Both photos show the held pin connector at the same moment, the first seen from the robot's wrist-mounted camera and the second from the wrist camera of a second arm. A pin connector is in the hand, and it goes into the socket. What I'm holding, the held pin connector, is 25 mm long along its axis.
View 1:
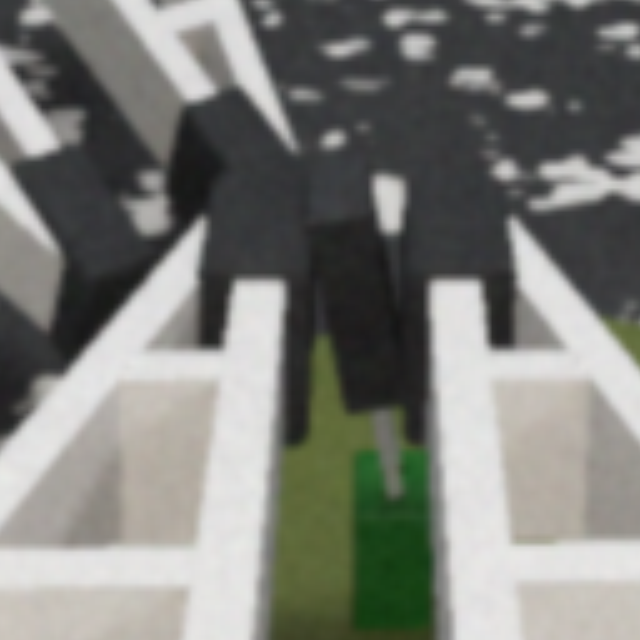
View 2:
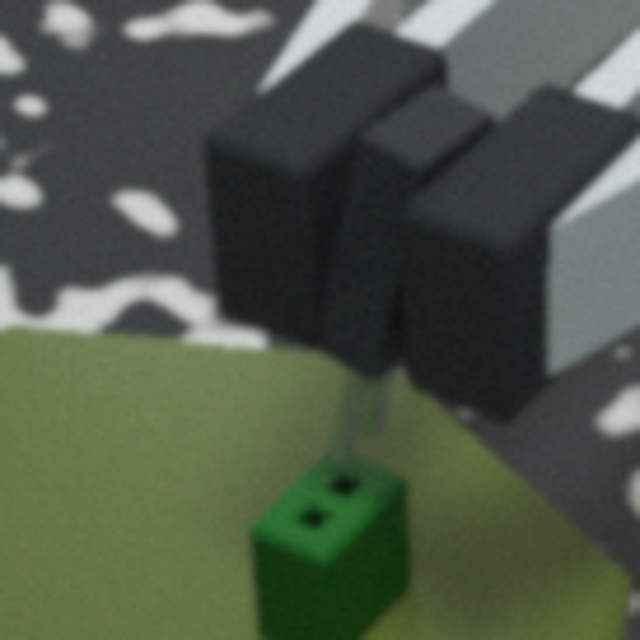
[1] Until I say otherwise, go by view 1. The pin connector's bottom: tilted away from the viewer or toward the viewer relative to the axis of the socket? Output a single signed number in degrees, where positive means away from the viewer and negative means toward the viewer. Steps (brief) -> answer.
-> If it were straight, the pin connector would be seen about 59° from end-on
It's seen about 53° from end-on
Its upper end leans 59 - 53 = 6° toward the viewer, so its bottom points away from the viewer
Final answer: +6
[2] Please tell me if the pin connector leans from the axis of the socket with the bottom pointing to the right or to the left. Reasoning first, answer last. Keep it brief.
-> Bottom at (394, 476)
20 mm back along its center line: (349, 248)
If it were straight, that would be at (399, 229)
The difference has a component of 49.0 px to the left
At about 13.94 px/mm, that's 49.0 / 13.94 = 3.5 mm
Its upper end leans asin(3.5 / 20) = 10° that way, so its bottom points to the right
Final answer: Right
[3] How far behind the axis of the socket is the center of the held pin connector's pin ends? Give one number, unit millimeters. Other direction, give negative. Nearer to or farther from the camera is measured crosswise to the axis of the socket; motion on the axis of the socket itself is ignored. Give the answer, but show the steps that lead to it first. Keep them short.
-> View 1: bottom at (394, 476), socket at (393, 479)
View 2: bottom at (355, 445), socket at (328, 500)
Let g be the gap along the axis, d the offset away from view 1's camera, and s the offset to the right in view 1
s ≈ 0.1 mm
In view 1 it looks 0.2 mm out along the axis: 0.85 g + 0.52 d = 0.2
In view 2 it looks 3.4 mm out along the axis: 0.75 g - 0.52 d + 0.41 s = 3.4
Solving: g = 2.2 mm, d = -3.3 mm
Final answer: -3.3
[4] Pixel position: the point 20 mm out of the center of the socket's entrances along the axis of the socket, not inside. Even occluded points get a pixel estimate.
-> (397, 238)
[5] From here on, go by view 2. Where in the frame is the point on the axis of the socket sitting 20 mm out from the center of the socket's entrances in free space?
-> (312, 246)
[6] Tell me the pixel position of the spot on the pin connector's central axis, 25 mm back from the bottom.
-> (429, 124)
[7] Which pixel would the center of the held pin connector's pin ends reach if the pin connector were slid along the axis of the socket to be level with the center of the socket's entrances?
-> (357, 471)
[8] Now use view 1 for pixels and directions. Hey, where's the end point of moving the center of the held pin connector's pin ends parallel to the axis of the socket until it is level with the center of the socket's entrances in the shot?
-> (394, 503)
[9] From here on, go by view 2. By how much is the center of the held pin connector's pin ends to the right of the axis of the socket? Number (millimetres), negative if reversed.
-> +1.9
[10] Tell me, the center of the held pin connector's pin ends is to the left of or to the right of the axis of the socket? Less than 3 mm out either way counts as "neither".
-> neither
